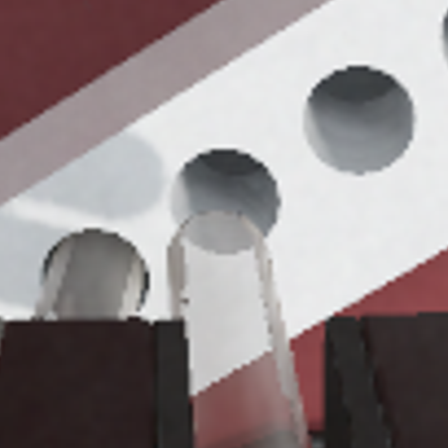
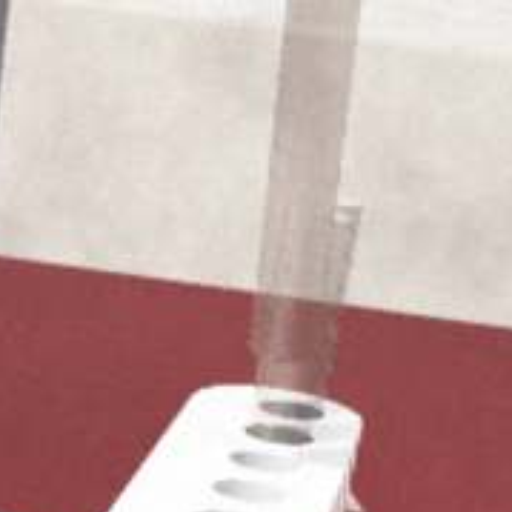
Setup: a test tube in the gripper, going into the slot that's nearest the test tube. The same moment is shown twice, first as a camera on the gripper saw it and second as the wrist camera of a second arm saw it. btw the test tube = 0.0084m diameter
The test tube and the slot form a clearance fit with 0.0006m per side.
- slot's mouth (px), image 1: (224, 201)
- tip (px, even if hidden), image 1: (217, 255)
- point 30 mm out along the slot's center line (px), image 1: (205, 324)
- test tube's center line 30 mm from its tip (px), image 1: (238, 400)
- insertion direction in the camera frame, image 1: [0.09, -0.34, 0.94]
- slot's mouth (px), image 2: (264, 461)
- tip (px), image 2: (283, 354)
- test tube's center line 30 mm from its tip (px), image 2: (312, 105)
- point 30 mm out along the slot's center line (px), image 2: (308, 224)
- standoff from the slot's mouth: 14.0 mm
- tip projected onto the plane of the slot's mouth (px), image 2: (263, 461)
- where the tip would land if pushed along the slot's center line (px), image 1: (225, 202)
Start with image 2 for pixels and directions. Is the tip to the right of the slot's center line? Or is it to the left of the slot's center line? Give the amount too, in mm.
left, 0.1 mm
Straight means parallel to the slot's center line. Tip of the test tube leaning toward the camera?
No
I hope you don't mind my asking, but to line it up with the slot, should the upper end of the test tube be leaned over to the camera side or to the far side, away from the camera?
Far side
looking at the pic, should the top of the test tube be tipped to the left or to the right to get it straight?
right
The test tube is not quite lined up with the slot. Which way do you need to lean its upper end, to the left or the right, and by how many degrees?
To the right, 4°
